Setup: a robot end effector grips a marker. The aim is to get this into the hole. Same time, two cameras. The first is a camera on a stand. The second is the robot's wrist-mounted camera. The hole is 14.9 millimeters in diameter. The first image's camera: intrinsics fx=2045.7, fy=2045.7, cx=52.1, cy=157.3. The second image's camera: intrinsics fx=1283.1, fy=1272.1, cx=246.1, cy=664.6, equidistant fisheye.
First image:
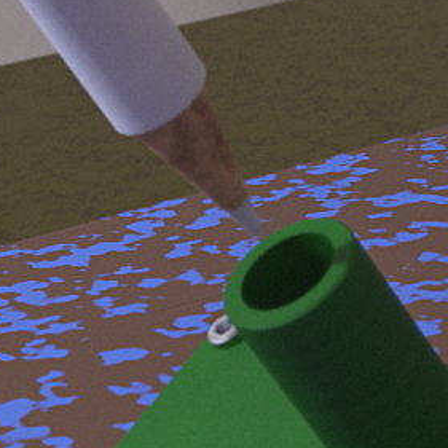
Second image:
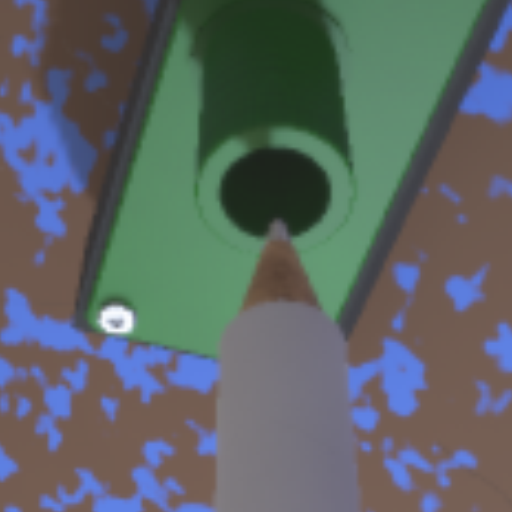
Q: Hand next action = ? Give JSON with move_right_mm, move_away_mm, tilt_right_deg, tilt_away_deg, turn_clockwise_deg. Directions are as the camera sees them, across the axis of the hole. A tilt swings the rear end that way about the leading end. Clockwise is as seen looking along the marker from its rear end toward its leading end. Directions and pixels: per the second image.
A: {"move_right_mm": -0.2, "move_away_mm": 0.1, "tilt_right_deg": 0, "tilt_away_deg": 0, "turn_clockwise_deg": 0}
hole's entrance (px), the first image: [286, 270]
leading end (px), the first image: [258, 233]
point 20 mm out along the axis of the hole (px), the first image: [214, 170]
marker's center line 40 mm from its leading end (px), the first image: [103, 20]
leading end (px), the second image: [277, 224]
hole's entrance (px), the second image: [275, 194]
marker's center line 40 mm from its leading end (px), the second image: [285, 432]
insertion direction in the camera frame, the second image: [0.00, -0.80, 0.61]
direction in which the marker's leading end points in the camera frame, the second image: [0.00, -0.80, 0.60]
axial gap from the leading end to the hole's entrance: 7.8 mm
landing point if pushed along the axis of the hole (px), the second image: [276, 193]
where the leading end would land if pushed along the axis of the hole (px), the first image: [286, 271]
